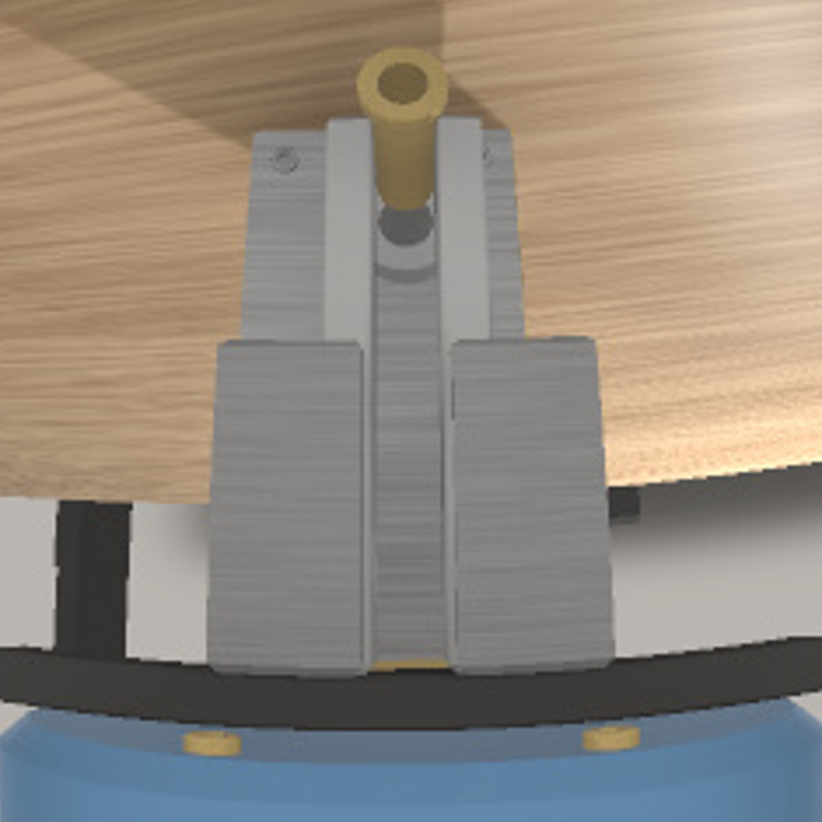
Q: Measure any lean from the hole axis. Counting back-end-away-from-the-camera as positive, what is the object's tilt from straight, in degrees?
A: 2.1 degrees
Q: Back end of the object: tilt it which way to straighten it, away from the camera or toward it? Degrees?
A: Toward the camera, 2.1°
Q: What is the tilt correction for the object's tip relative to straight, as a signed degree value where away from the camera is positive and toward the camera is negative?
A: +2.1°
